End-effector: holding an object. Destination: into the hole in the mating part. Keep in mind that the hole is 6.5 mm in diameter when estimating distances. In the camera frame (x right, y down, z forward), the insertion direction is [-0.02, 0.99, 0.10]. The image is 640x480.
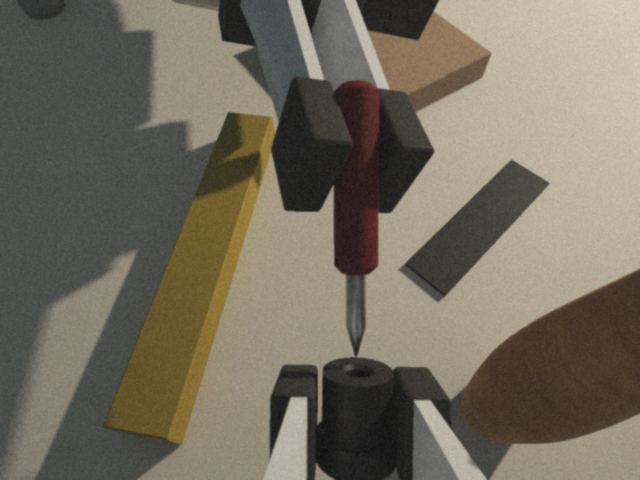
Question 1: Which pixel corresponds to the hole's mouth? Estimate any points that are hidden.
(357, 370)
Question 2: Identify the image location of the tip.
(356, 355)
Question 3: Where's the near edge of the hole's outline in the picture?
(357, 375)
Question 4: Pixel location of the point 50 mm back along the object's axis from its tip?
(356, 160)
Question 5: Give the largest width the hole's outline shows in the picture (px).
25 px
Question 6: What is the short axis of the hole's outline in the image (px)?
10 px
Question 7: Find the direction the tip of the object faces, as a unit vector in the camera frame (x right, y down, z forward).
[0.01, 1.00, 0.09]
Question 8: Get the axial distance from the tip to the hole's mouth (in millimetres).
3 mm
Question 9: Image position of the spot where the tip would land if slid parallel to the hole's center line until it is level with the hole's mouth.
(355, 368)
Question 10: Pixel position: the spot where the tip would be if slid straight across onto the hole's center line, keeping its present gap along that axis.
(358, 357)
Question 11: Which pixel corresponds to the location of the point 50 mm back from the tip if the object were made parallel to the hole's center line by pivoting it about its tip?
(361, 159)
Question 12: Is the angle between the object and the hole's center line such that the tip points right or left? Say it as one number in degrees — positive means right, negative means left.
1
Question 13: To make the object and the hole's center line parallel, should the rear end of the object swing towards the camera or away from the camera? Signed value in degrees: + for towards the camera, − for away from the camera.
1
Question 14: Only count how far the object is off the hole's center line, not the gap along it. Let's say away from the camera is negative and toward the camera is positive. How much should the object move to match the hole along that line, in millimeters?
+1 mm
